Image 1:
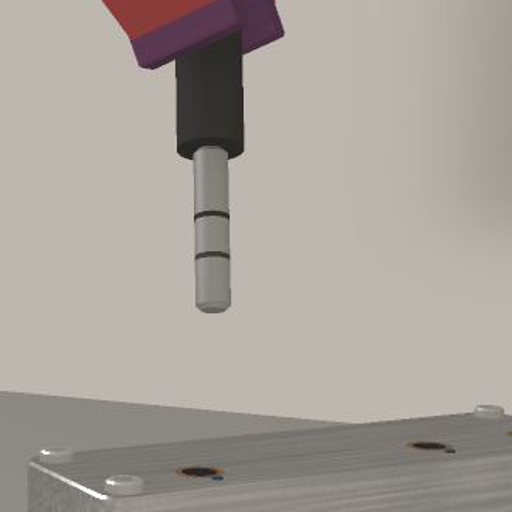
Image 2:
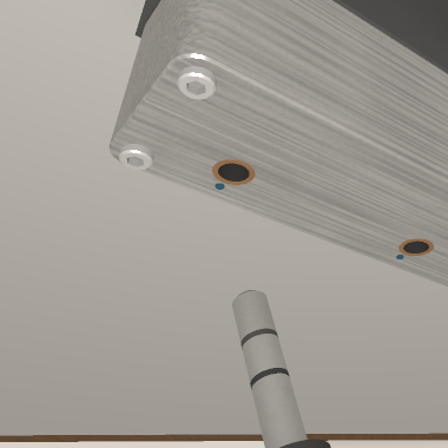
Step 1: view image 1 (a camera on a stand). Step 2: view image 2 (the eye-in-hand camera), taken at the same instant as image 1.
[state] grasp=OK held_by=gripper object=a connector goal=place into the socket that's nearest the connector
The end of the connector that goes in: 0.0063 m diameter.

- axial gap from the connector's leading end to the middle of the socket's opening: 28 mm
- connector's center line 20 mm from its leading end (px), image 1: (211, 202)
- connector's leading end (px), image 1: (213, 310)
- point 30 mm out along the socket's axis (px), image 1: (203, 304)
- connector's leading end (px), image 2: (248, 297)
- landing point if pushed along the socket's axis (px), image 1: (209, 465)
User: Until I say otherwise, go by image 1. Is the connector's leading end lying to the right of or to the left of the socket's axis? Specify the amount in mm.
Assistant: 2 mm right
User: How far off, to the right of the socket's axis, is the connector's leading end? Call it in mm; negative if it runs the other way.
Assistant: 2
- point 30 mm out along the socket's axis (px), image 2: (216, 306)
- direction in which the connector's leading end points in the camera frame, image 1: [0.01, 0.99, -0.15]
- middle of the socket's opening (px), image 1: (199, 472)
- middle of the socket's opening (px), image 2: (233, 172)
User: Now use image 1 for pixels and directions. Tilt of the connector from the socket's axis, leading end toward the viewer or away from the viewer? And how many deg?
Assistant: 21° toward
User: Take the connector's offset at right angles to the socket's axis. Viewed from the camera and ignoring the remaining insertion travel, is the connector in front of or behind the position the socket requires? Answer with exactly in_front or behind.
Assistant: behind
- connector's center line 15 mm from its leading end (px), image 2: (267, 370)
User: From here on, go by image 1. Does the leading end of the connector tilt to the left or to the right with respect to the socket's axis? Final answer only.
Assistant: right
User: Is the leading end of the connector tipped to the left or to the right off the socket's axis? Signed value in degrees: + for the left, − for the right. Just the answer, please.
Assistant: -2
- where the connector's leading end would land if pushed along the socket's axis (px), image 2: (260, 171)
